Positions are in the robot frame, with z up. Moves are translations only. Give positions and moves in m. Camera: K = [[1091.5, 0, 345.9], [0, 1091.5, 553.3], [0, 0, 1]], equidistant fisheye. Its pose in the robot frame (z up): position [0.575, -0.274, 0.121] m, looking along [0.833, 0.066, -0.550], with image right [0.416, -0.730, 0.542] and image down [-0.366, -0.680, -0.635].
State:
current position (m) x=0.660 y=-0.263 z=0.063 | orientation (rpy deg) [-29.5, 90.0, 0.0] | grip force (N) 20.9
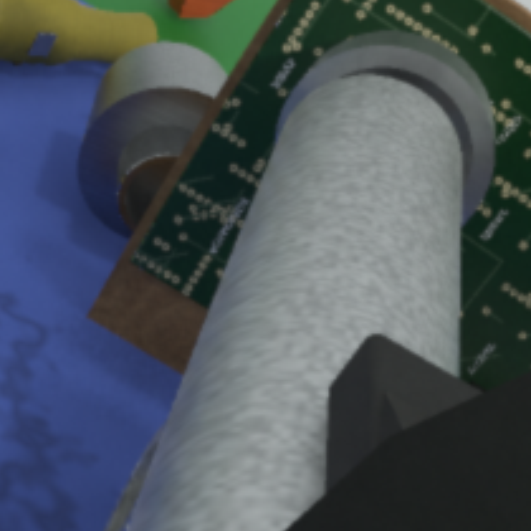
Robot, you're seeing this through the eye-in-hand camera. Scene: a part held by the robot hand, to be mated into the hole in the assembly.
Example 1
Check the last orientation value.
[-29.5, 90.0, 0.0]
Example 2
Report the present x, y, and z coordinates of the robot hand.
x=0.660 y=-0.263 z=0.063
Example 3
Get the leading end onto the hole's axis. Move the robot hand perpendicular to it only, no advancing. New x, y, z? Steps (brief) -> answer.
Now at x=0.660 y=-0.263 z=0.063
Move by x=0.001 y=-0.002 z=0.000
x: 0.660 + 0.001 = 0.661
y: -0.263 - 0.002 = -0.265
z: 0.063 + 0.000 = 0.063
Final answer: x=0.661 y=-0.265 z=0.063
